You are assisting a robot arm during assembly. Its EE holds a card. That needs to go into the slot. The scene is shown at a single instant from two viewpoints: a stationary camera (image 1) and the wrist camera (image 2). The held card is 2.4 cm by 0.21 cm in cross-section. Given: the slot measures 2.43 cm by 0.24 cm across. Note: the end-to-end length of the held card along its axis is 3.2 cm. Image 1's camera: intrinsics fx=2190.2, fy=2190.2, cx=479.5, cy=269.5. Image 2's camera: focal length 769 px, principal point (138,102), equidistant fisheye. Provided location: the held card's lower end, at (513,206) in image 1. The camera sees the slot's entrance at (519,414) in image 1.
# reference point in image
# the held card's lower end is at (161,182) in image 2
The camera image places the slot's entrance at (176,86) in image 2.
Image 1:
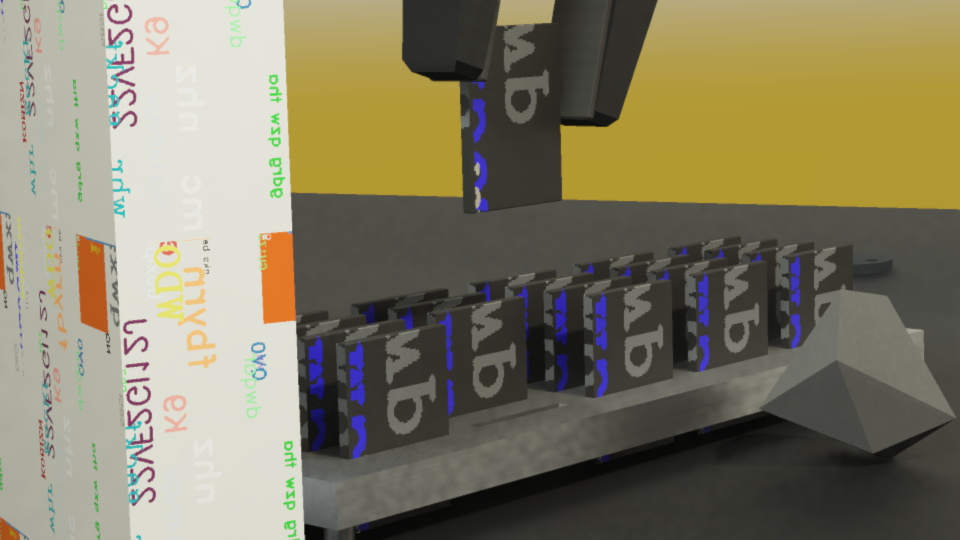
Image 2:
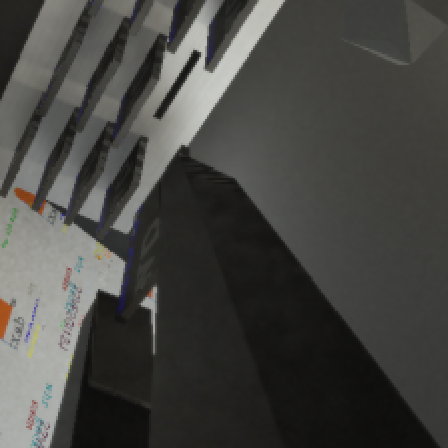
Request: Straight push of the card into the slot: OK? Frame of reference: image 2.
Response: Yes. It's lined up and straight, so guide it straight in.
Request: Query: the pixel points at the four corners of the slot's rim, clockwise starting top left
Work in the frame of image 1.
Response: (468,425), (558,403), (568,404), (479,427)
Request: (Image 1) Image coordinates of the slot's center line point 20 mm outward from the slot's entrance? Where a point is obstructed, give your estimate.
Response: (517,304)
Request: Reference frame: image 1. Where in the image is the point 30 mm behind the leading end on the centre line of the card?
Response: (509,36)
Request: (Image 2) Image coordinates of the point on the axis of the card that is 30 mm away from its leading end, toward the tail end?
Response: (145,284)
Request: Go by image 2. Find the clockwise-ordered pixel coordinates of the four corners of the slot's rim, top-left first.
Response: (193,49), (202,53), (160,120), (152,116)
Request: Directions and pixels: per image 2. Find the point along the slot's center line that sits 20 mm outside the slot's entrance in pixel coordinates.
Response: (169,133)
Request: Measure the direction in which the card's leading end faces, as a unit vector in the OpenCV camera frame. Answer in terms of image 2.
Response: [0.13, -0.58, 0.81]
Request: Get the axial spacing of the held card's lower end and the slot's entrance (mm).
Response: 37.6 mm
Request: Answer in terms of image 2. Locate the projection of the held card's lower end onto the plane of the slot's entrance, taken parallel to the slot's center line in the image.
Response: (176,86)
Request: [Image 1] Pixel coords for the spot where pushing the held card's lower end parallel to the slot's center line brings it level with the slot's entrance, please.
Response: (519,415)
